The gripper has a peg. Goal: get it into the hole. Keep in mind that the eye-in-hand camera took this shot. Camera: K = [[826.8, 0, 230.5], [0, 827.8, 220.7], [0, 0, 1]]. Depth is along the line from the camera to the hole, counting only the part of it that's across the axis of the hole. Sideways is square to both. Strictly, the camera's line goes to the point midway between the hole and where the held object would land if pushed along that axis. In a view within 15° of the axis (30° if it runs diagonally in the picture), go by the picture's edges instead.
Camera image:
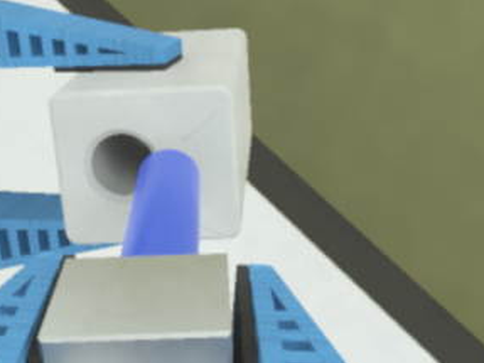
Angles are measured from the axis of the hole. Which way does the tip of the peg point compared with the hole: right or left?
Left
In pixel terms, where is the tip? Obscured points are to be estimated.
[169, 175]
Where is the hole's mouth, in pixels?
[122, 166]
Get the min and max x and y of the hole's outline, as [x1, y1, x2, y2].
[89, 135, 154, 197]
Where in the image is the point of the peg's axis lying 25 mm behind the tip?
[164, 218]
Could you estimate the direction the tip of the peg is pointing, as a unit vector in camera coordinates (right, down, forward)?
[-0.03, -0.39, 0.92]
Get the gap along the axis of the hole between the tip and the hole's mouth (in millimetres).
6.1 mm
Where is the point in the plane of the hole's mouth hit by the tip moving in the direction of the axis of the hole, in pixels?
[172, 167]
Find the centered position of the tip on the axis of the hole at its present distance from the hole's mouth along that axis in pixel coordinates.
[117, 175]
